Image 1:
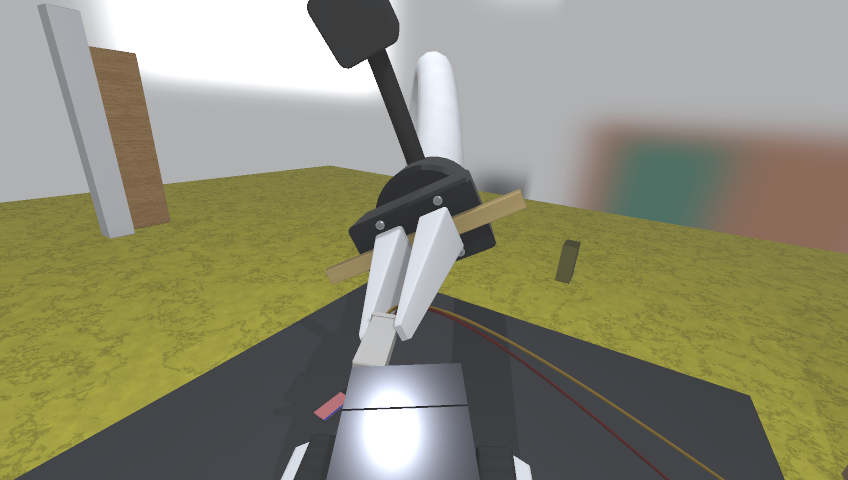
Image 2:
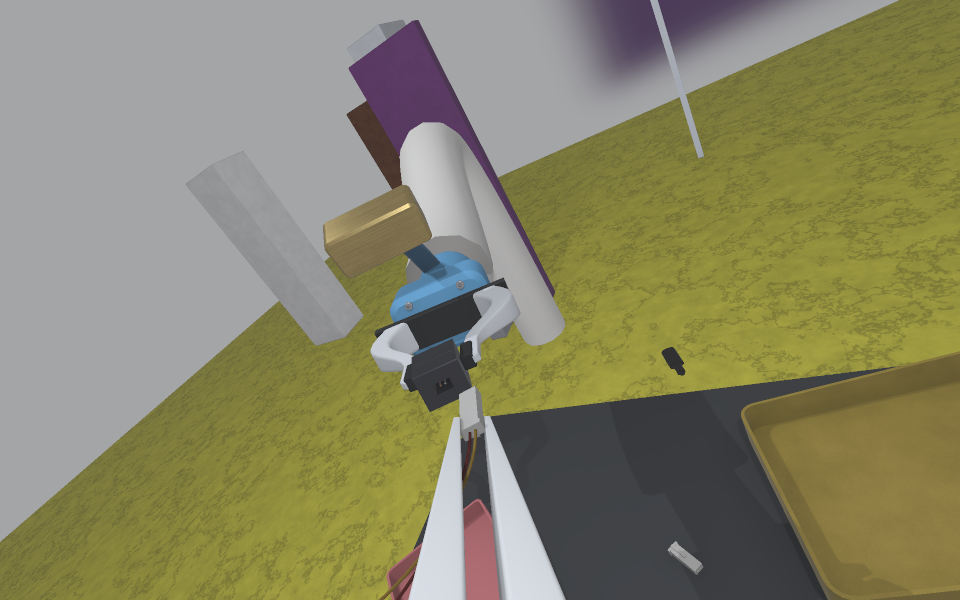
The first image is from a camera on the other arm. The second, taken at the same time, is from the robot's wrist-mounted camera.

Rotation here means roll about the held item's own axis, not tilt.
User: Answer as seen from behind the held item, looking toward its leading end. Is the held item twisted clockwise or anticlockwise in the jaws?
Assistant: anticlockwise

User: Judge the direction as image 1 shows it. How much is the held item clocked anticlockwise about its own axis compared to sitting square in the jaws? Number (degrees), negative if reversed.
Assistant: -31

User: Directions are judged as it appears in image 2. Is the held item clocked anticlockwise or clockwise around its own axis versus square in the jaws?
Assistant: anticlockwise
